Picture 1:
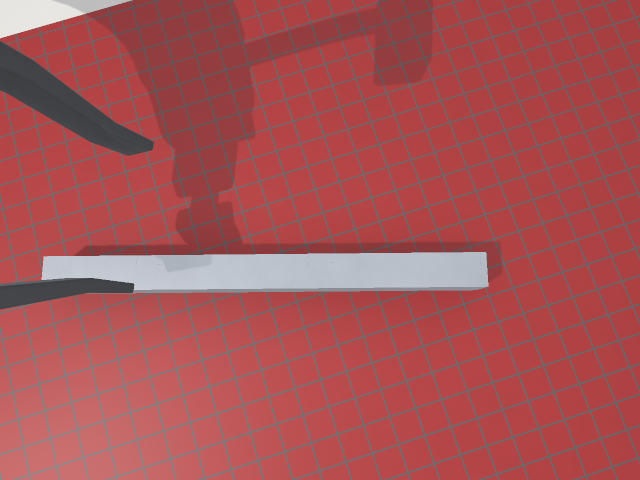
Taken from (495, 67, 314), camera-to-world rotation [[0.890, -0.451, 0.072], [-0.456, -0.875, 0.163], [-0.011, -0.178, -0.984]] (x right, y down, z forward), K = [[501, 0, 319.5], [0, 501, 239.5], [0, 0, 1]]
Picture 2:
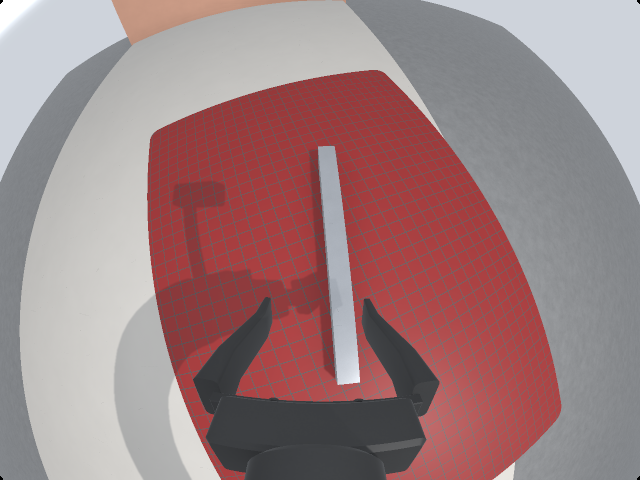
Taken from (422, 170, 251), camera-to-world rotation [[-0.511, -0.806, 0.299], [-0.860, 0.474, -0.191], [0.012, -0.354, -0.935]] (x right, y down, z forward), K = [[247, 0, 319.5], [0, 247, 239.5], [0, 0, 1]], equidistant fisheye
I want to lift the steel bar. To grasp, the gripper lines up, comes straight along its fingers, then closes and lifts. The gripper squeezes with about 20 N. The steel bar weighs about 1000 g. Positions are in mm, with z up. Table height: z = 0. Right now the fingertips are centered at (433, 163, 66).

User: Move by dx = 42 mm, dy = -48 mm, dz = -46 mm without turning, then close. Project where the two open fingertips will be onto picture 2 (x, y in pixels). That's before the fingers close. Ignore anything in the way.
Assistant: (302, 252) and (371, 252)

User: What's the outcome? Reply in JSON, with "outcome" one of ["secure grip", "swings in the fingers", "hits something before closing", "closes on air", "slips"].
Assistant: {"outcome": "secure grip"}
